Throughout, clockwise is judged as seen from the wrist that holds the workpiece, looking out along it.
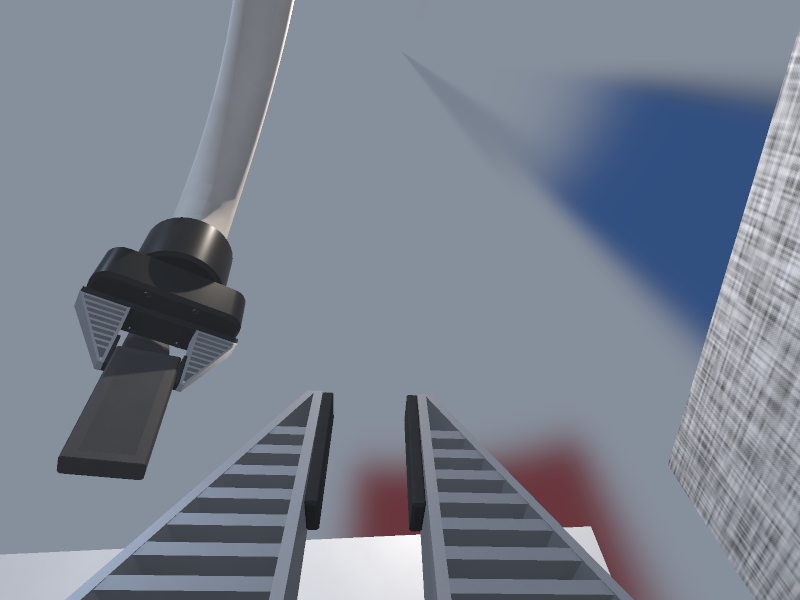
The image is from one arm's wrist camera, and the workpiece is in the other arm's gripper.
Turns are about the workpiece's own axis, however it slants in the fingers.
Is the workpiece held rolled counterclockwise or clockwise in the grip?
clockwise
